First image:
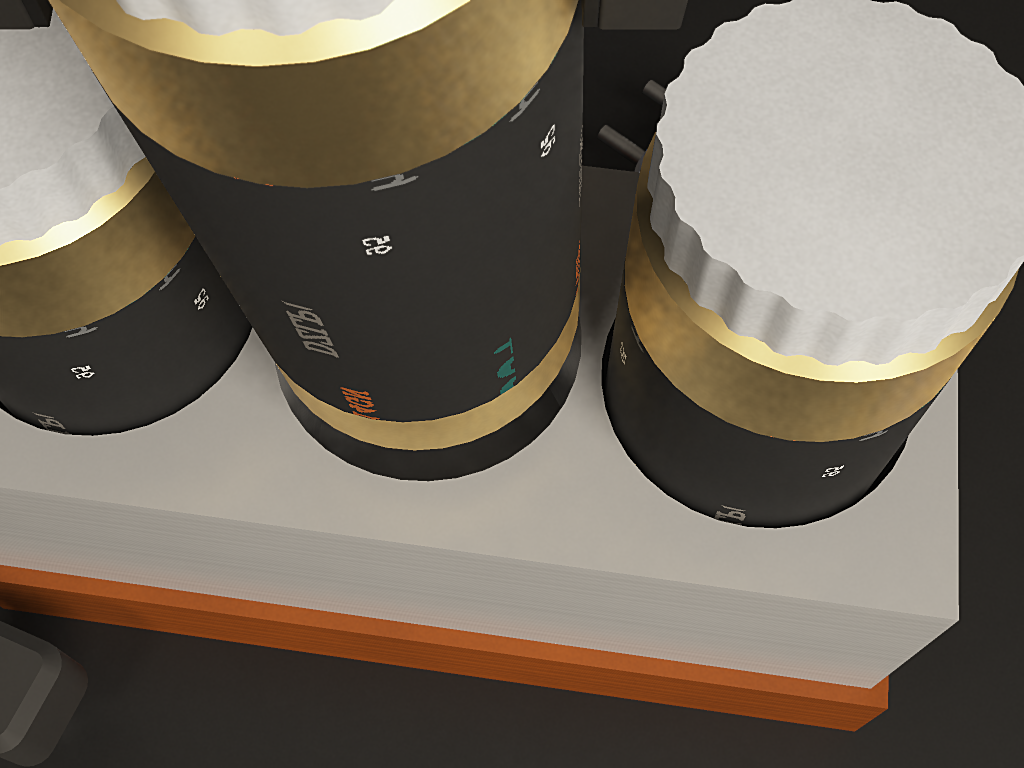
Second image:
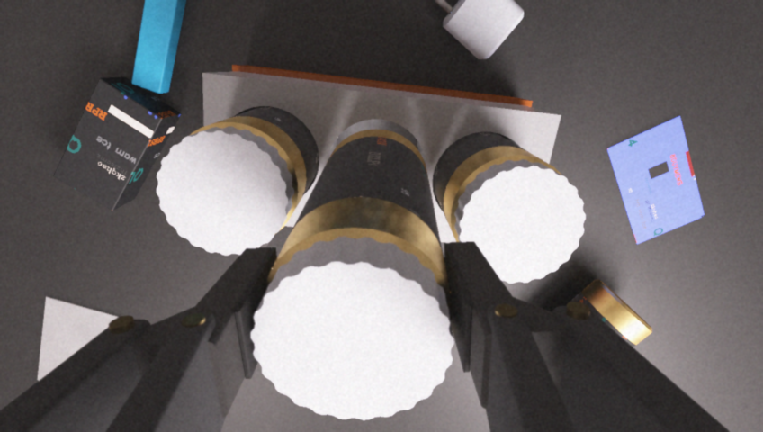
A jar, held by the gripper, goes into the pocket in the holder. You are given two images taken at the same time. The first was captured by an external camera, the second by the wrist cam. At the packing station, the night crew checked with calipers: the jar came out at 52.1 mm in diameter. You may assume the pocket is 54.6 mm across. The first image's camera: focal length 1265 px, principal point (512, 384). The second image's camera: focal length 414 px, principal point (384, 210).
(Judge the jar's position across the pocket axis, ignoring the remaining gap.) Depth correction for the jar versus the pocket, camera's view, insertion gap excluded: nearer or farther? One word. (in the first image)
farther

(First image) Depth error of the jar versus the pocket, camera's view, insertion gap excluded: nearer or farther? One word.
nearer

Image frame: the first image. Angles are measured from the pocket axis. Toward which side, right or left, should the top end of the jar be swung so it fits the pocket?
right

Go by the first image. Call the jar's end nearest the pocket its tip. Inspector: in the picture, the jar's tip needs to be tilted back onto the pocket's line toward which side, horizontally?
Left

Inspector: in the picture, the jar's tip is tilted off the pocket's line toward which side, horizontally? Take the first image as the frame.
Right

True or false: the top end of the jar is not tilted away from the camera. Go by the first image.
True
